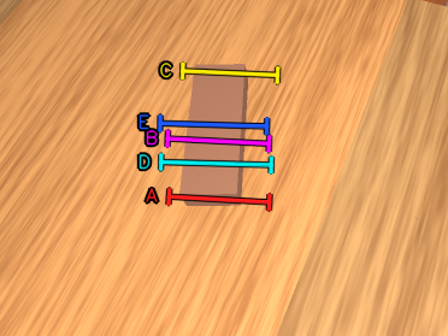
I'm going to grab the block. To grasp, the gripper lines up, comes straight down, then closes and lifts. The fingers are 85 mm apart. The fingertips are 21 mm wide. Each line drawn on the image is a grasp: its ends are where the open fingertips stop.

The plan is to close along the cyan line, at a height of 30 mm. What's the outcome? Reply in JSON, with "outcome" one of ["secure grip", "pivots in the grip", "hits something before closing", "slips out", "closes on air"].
{"outcome": "closes on air"}
